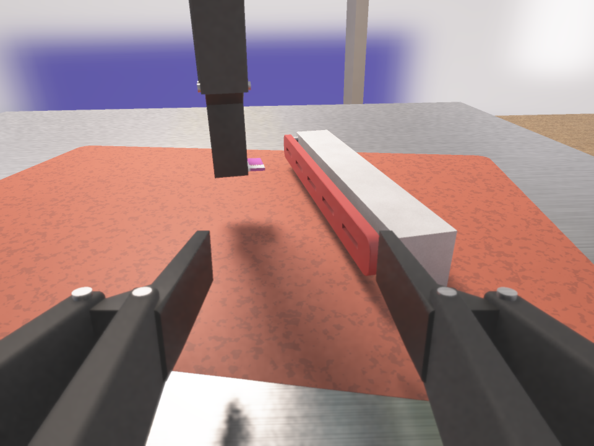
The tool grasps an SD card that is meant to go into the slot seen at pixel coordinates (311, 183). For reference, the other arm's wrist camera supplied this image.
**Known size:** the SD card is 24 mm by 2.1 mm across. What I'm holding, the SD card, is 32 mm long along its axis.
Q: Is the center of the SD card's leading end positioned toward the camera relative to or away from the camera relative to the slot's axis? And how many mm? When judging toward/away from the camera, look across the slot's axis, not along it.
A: Can't tell exactly from this view: somewhere between 13 mm toward and 1 mm away. A closer look or another angle would help.
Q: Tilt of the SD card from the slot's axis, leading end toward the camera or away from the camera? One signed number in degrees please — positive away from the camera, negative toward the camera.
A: 1
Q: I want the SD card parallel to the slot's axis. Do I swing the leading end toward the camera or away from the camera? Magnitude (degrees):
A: 1° toward
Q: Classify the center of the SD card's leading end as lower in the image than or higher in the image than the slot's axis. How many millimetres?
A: 16 mm higher
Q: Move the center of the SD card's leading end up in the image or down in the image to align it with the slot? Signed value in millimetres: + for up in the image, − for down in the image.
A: -16
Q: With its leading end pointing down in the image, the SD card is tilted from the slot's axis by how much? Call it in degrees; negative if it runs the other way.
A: 2
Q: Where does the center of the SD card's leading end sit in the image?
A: (262, 164)
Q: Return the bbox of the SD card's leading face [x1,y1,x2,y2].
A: [260, 157, 265, 170]
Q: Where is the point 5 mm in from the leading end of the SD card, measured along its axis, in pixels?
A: (255, 164)
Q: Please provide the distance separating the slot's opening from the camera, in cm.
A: 28.5 cm
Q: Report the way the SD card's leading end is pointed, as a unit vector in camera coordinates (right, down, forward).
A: [0.98, -0.07, 0.19]
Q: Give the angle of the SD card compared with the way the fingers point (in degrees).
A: 88
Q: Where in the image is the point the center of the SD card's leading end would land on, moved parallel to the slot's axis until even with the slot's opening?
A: (311, 160)
